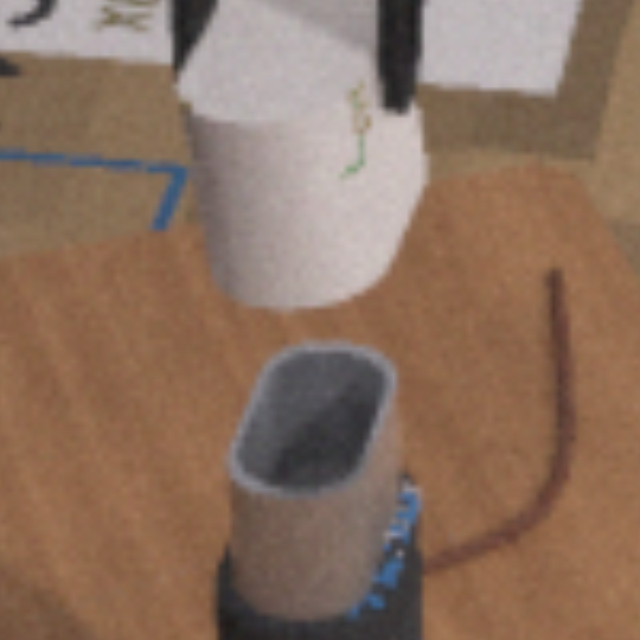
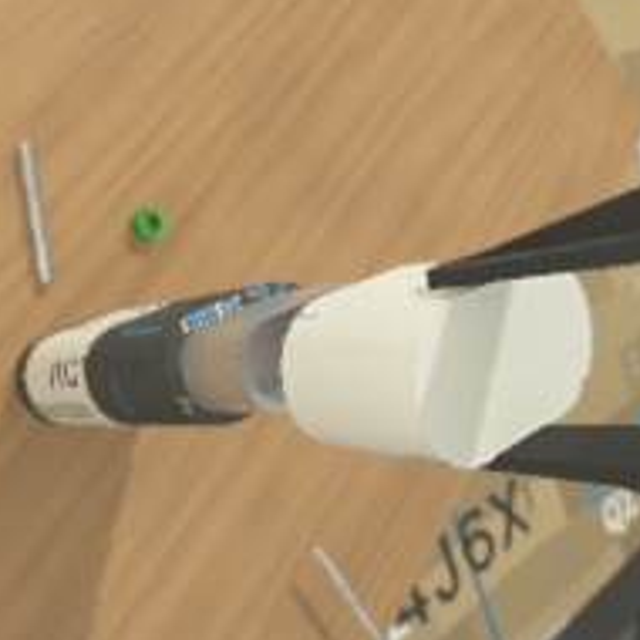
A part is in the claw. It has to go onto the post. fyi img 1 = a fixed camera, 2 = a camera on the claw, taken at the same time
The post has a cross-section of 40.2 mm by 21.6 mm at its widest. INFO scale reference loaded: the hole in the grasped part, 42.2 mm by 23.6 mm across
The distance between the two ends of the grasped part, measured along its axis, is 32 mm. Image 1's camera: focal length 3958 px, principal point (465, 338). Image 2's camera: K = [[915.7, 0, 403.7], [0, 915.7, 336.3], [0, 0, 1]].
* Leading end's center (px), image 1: (320, 222)
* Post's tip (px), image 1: (313, 418)
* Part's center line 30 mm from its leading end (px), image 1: (291, 52)
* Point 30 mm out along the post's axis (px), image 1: (306, 257)
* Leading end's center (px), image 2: (377, 351)
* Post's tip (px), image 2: (314, 345)
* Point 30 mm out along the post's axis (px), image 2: (406, 336)
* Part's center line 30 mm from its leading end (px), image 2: (501, 359)
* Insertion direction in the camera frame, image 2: [-0.67, 0.07, 0.74]
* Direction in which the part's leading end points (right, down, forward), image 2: [-0.71, -0.03, 0.71]
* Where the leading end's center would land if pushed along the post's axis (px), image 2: (283, 358)
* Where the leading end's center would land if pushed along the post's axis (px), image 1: (326, 385)
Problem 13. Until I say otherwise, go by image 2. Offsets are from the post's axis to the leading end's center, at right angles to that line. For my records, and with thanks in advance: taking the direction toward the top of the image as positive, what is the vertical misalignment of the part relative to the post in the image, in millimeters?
-2 mm
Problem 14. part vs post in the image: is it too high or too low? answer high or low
low
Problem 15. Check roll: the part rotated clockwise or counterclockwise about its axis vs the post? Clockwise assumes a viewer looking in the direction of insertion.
Clockwise
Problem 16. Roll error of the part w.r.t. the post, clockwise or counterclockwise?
Clockwise
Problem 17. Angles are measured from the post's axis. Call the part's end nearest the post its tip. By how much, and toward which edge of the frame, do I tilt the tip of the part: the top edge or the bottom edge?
5.9° toward the bottom edge
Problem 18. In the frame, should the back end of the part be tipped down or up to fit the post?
up
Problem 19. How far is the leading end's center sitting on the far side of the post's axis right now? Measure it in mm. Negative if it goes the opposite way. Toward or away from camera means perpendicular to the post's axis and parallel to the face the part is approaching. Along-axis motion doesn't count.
-8
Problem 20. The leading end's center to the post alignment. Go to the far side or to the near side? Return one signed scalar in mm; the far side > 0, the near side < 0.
8
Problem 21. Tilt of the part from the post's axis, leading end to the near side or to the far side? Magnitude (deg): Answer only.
Near side, 2.1 deg
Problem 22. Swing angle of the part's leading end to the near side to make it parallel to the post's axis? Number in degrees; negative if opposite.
-2.1
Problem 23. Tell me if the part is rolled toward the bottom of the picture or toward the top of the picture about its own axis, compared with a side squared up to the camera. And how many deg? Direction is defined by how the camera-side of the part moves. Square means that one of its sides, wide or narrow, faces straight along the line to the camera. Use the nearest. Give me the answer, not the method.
Down, 21.1 deg
